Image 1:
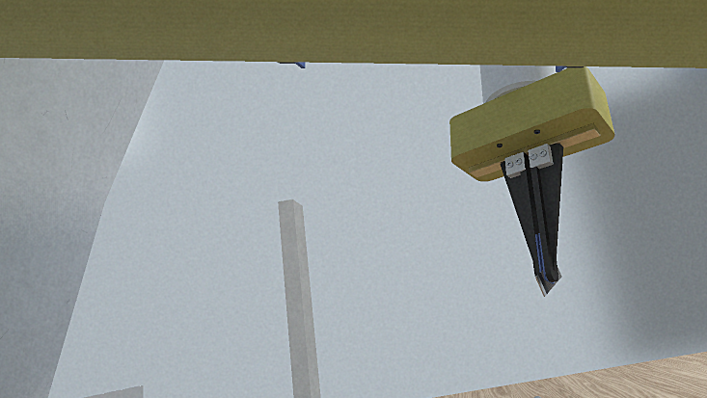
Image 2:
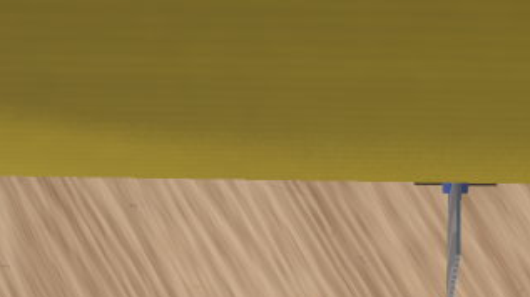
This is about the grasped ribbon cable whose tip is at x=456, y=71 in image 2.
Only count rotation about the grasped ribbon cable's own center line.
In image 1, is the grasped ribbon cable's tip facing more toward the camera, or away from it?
Toward
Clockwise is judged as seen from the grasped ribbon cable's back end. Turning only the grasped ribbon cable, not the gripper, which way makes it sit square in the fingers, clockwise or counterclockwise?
Counterclockwise
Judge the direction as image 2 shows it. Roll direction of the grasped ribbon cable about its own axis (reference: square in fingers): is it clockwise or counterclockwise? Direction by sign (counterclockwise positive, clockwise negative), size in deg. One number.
-5
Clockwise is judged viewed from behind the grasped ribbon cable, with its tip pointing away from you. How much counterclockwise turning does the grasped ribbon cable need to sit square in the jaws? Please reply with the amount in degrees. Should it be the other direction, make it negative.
+5
